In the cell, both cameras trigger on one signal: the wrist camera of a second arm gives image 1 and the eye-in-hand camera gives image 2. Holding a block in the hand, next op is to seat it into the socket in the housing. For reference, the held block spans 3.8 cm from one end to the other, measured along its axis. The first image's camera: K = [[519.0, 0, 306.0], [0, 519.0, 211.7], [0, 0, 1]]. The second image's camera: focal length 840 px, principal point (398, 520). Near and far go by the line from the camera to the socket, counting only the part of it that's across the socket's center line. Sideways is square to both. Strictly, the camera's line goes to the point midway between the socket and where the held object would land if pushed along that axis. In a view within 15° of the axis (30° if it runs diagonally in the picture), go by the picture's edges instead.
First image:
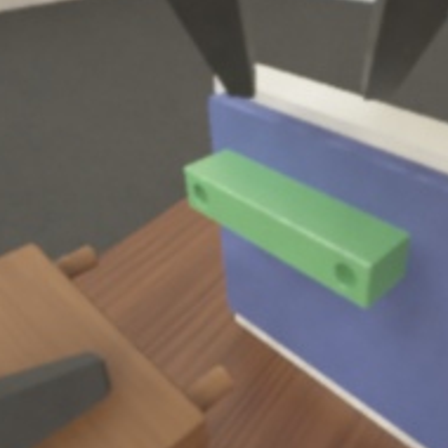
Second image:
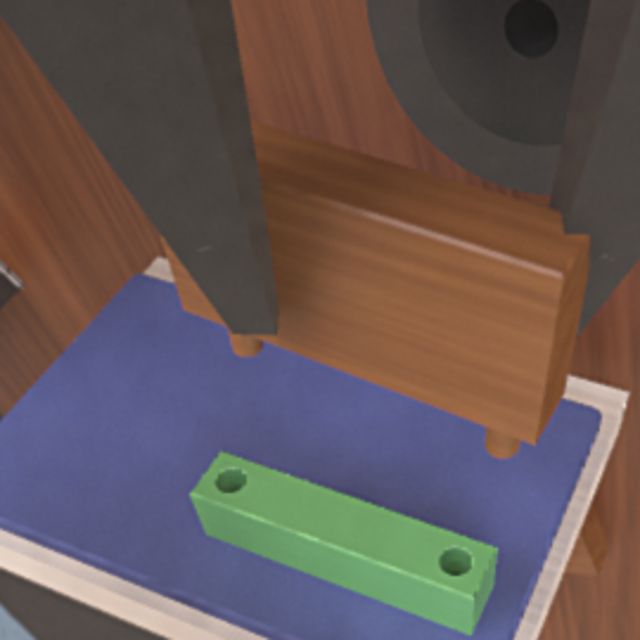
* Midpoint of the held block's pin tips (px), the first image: (153, 308)
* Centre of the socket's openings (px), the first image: (265, 231)
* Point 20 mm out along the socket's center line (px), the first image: (193, 274)
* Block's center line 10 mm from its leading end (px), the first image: (109, 336)
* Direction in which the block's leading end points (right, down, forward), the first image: [0.67, -0.40, 0.62]
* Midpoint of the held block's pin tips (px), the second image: (369, 395)
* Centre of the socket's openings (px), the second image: (339, 519)
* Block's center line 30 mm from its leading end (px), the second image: (355, 234)
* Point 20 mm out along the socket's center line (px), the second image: (327, 449)
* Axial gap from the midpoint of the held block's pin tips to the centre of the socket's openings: 27.4 mm
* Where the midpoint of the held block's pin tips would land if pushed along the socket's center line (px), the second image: (379, 497)
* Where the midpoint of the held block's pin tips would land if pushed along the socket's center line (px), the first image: (252, 248)

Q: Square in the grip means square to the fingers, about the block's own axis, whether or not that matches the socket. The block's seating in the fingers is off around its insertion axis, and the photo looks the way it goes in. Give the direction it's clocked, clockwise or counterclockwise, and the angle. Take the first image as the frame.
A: clockwise, 27.4°

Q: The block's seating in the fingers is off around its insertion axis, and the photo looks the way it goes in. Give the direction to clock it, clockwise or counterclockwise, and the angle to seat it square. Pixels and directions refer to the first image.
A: counterclockwise, 27.4°

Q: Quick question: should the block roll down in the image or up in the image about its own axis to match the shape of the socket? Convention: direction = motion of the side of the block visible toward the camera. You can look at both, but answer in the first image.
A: Up

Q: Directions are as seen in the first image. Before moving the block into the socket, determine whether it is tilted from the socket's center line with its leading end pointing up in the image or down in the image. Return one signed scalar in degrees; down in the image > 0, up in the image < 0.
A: 0.3

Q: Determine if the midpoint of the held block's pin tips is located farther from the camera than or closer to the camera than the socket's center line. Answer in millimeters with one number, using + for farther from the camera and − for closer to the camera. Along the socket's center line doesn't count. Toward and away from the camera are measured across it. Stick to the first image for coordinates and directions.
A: 8.3

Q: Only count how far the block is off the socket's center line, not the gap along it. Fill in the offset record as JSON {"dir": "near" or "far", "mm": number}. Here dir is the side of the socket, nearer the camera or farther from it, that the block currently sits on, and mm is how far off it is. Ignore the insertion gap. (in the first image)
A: {"dir": "far", "mm": 8.3}
